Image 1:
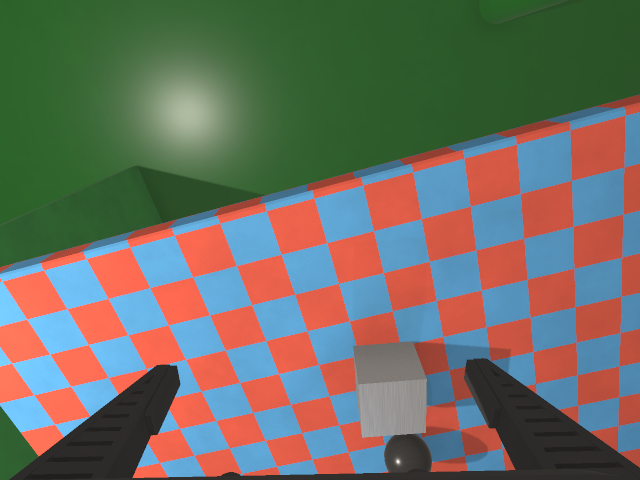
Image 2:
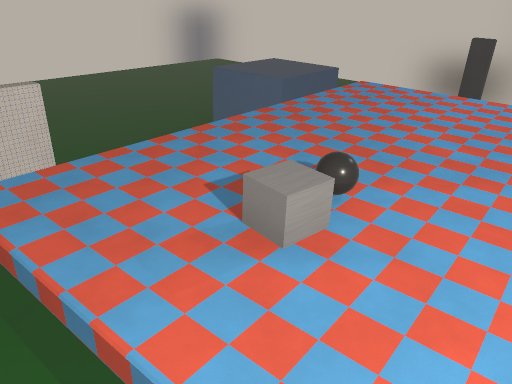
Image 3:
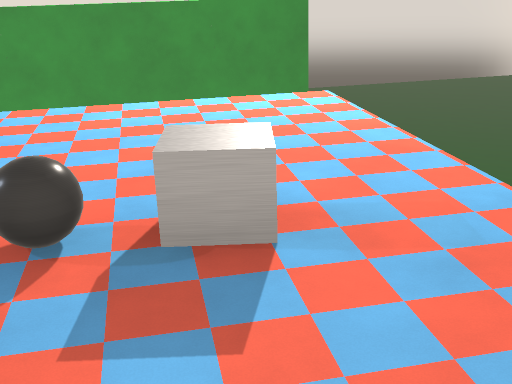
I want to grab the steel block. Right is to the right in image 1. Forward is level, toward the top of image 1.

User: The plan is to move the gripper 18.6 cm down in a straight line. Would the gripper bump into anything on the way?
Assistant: No
